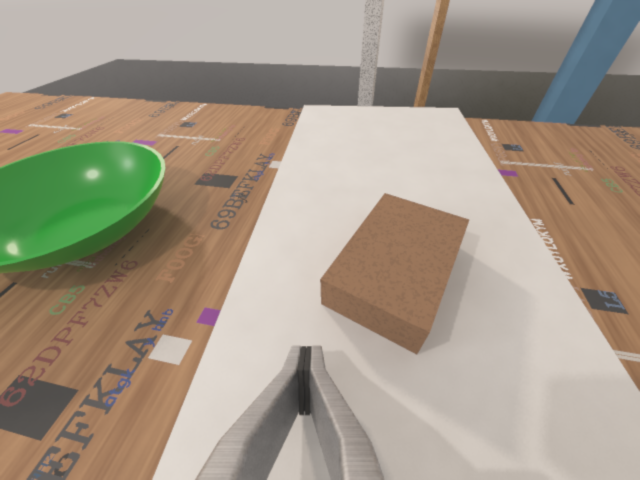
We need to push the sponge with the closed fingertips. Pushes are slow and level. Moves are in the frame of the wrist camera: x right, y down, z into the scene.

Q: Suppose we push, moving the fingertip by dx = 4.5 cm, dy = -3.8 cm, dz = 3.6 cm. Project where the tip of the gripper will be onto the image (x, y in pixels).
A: (379, 282)

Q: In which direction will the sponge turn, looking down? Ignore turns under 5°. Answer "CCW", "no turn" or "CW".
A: no turn
